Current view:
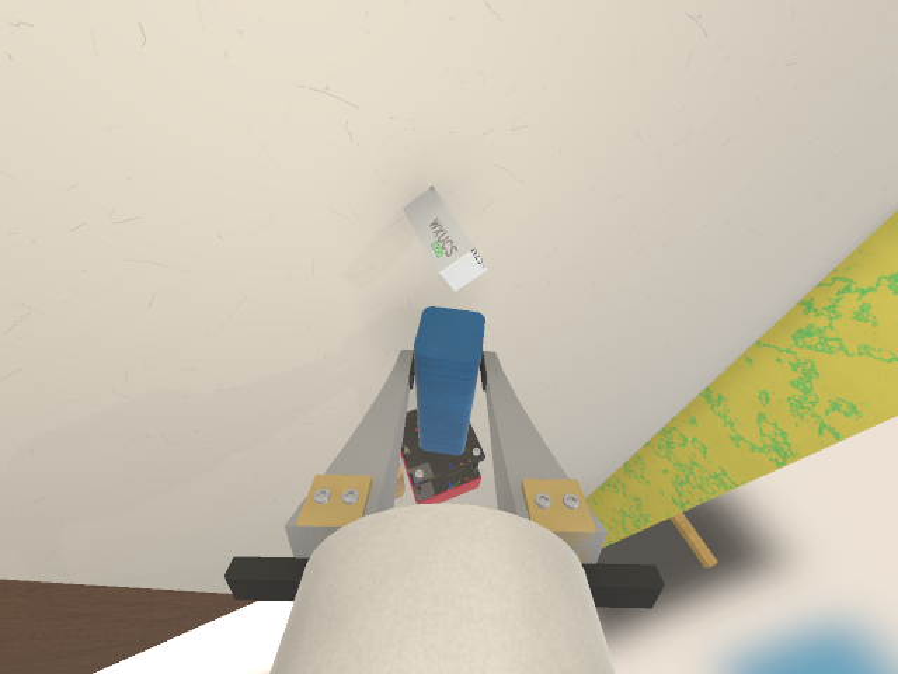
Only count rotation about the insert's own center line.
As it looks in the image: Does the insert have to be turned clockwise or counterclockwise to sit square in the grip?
counterclockwise
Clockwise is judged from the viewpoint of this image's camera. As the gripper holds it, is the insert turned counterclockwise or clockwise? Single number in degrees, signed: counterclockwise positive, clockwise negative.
-7
